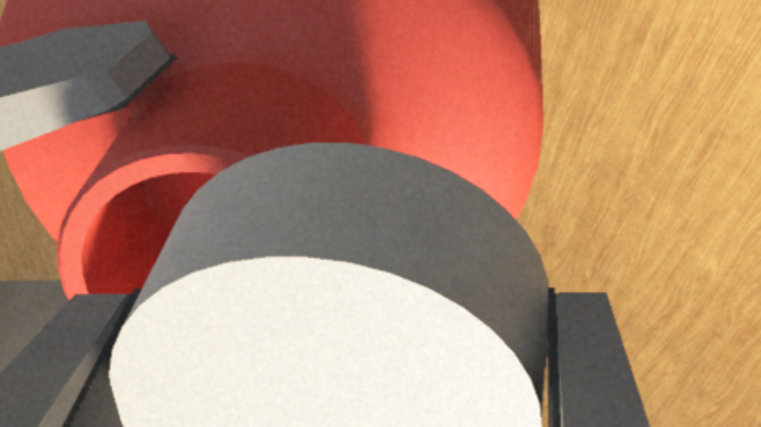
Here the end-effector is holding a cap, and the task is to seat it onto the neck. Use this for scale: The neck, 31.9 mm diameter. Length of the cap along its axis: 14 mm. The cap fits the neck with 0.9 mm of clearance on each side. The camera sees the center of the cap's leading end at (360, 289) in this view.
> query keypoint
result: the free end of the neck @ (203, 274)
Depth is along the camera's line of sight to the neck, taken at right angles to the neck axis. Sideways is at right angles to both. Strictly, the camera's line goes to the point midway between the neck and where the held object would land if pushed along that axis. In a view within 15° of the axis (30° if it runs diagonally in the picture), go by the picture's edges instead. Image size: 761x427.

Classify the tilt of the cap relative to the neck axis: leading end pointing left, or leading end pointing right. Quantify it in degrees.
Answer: right, 1.3°

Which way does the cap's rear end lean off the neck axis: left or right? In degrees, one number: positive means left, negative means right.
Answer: 1.3

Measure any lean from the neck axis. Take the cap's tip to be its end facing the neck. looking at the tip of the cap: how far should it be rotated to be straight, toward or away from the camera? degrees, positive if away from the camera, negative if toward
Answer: +9.4°

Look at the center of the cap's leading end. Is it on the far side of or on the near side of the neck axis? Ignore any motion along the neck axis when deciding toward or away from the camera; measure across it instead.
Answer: near side

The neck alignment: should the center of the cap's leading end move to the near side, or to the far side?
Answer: far side
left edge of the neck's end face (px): (63, 235)
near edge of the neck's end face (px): (237, 160)
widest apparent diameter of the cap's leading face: 383 px
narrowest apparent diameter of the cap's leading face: 266 px
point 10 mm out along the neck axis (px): (175, 338)
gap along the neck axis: 10 mm
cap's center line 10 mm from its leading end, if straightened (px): (344, 362)
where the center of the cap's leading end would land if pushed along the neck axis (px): (374, 226)
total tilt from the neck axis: 9.5°
